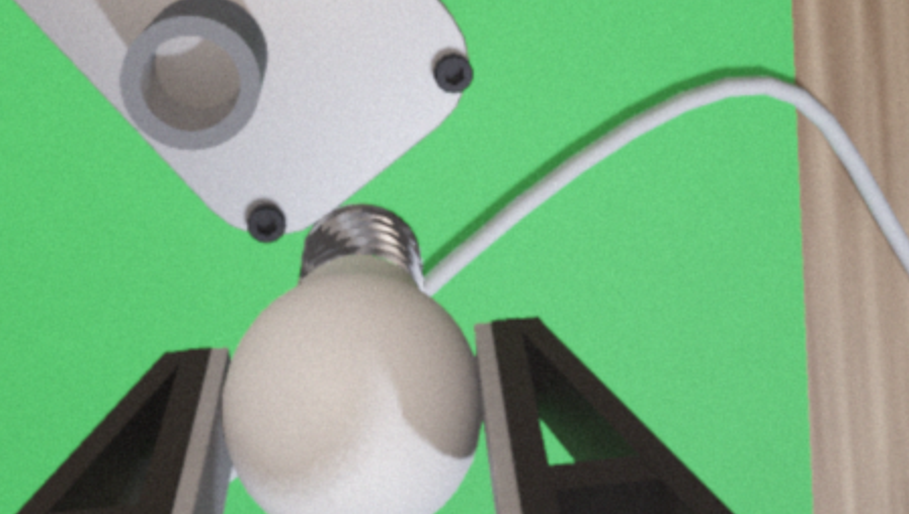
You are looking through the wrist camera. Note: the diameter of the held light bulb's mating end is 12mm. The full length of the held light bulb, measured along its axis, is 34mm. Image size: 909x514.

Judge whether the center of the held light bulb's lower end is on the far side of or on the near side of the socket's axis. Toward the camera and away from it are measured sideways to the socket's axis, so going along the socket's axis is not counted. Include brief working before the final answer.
Leading end at (362, 254), socket at (190, 84)
Gap along the axis ≈ 39.5 mm
Pushed straight in, it lands at (352, 139)
Its miss has a component of 25.3 px to the far side
Scale that way ≈ 7.22 px/mm
Offset = 25.3 / 7.22 = 3.5 mm
Answer: Far side
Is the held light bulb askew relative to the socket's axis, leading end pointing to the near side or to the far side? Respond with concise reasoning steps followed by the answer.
Leading end at (362, 254)
30 mm back along its center line: (351, 446)
If it were straight, that would be at (376, 422)
The difference has a component of 29.0 px to the far side
At about 12.77 px/mm, that's 29.0 / 12.77 = 2.3 mm
Its rear end leans asin(2.3 / 30) = 4° that way, so its leading end points to the near side
Answer: Near side
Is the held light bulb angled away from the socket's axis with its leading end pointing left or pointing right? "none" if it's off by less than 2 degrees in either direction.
Right
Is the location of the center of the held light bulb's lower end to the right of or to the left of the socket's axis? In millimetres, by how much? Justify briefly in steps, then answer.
Leading end at (362, 254), socket at (190, 84)
Gap along the axis ≈ 39.5 mm
Pushed straight in, it lands at (352, 139)
Its miss has a component of 169.8 px right
Scale that way ≈ 7.56 px/mm
Offset = 169.8 / 7.56 = 22.5 mm
Answer: 22.5 mm right
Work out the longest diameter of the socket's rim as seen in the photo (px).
100
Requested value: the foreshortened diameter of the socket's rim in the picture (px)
94
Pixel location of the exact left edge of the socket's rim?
(141, 75)
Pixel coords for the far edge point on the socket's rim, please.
(182, 130)
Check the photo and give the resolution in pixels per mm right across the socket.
7.8
